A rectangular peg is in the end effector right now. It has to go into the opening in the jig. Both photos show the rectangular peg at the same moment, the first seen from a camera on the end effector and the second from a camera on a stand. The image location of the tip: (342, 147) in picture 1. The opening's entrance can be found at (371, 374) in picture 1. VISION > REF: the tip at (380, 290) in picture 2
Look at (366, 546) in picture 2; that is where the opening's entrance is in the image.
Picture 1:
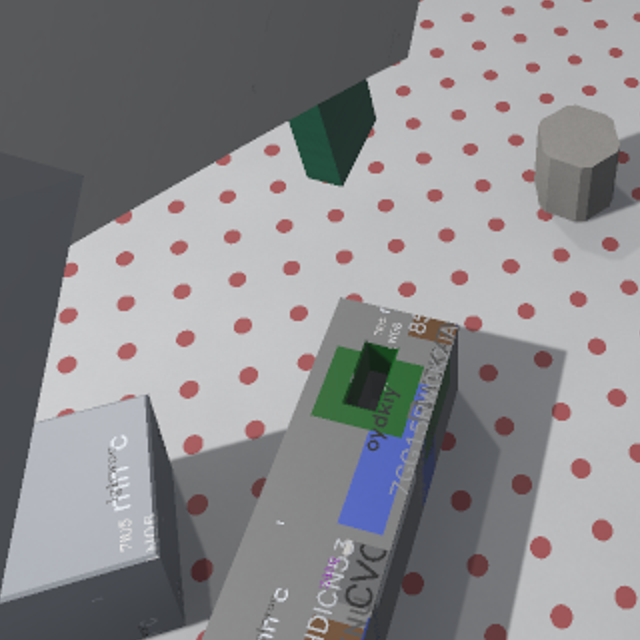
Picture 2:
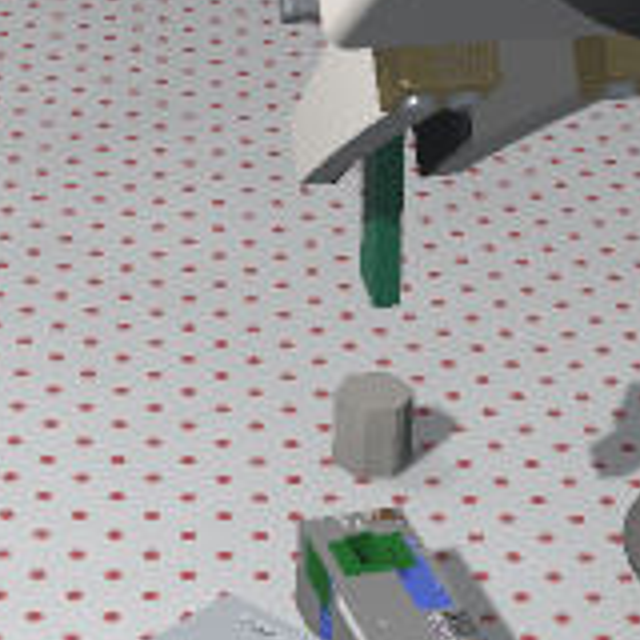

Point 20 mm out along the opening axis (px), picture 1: (366, 314)
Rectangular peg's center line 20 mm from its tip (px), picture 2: (382, 212)
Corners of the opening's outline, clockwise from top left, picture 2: (344, 533), (369, 530), (388, 560), (362, 564)
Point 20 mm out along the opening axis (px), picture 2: (369, 472)
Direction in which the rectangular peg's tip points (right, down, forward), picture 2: [-0.06, 0.75, 0.66]
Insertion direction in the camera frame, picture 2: [-0.08, 0.84, 0.54]
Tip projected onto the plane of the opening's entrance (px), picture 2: (367, 553)
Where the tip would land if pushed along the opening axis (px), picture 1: (364, 385)

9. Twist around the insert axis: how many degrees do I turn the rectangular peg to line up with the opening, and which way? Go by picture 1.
5°, counterclockwise

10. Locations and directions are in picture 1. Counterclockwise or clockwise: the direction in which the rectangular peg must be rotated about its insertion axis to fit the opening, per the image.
counterclockwise

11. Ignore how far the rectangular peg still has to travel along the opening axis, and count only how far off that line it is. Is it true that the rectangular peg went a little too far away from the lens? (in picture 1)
No

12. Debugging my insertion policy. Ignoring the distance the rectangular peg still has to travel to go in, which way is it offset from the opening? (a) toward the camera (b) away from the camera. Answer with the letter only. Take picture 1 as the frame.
a

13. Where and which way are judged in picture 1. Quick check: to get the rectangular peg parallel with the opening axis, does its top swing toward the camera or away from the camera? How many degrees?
5 deg away

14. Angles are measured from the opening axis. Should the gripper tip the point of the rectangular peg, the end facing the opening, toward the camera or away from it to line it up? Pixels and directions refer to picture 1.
Toward the camera

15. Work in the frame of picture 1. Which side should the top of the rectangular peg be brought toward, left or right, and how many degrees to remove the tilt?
Right, 7°

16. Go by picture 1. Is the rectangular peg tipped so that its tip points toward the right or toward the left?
Its tip points toward the right.

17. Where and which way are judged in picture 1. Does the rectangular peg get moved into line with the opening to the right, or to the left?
right

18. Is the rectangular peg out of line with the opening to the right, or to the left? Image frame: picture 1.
left
